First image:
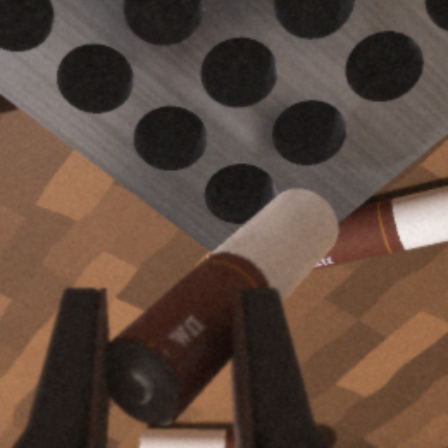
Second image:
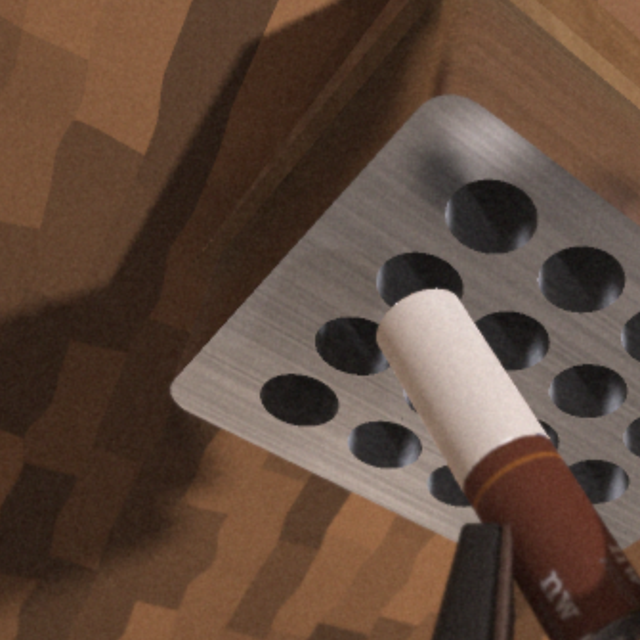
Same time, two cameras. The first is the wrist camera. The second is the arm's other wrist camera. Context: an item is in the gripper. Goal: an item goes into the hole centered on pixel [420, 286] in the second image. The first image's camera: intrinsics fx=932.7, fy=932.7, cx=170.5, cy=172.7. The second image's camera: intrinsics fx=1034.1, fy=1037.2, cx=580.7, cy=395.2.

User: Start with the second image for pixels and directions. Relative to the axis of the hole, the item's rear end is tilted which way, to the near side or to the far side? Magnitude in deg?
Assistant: far side, 1°
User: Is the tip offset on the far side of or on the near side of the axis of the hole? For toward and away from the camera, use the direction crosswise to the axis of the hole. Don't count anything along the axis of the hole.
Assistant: near side
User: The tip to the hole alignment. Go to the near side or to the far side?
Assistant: far side
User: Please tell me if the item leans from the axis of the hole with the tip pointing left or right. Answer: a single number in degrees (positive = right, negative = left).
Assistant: -31
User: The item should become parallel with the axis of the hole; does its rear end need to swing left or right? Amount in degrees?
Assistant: left, 31°
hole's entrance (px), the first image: (309, 133)
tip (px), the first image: (304, 222)
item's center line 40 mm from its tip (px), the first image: (159, 363)
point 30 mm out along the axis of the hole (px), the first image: (340, 253)
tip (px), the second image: (417, 320)
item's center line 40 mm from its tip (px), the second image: (593, 607)
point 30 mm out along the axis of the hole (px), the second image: (390, 469)
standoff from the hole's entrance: 13.6 mm
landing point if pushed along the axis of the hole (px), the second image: (429, 245)
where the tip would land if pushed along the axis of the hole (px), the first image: (293, 171)
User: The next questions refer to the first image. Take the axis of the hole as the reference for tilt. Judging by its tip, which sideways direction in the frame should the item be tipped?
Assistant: Left
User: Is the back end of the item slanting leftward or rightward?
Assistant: It slants leftward.
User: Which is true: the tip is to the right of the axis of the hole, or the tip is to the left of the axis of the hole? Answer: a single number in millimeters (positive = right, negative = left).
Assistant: -3.7
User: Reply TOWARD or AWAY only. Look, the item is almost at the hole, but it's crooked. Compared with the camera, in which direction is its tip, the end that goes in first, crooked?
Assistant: AWAY
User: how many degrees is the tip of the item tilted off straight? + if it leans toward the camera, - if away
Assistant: -17°
